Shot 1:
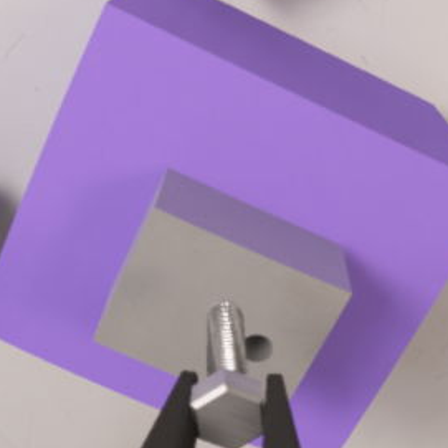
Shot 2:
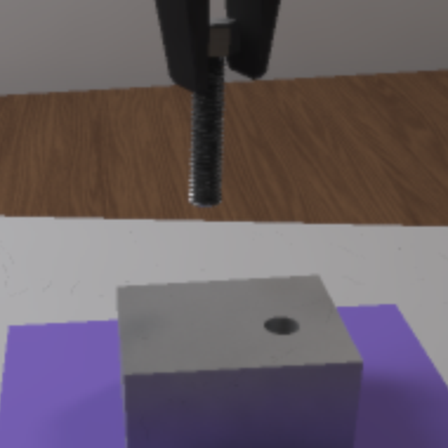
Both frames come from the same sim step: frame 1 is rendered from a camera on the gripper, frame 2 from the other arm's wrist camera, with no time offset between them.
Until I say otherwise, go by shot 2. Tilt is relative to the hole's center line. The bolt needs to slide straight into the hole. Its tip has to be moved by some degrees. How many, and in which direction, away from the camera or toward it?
5 degrees, away from the camera.

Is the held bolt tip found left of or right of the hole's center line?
left

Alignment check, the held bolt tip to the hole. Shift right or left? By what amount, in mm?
14.5 mm right

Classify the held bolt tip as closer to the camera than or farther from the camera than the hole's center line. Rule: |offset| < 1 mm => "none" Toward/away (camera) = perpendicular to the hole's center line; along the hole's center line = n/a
farther

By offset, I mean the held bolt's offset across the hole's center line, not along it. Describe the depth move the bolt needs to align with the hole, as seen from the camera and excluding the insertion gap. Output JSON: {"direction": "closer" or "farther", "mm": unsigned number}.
{"direction": "closer", "mm": 11.7}
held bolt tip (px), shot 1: (225, 315)
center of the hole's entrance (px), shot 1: (256, 348)
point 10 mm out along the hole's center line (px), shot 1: (256, 376)
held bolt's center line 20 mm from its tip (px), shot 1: (227, 375)
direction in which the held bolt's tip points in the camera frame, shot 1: [-0.13, -0.15, 0.98]
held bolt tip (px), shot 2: (205, 202)
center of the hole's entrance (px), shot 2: (281, 325)
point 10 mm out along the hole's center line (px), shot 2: (284, 277)
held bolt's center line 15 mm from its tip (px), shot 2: (207, 122)
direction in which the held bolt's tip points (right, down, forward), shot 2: [0.04, 0.90, 0.43]
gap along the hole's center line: 19.0 mm
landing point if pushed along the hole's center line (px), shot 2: (204, 292)
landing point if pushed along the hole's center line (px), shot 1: (229, 266)

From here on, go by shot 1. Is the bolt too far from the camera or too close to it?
Too close to the camera, by 17.7 mm.

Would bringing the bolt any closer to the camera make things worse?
Yes
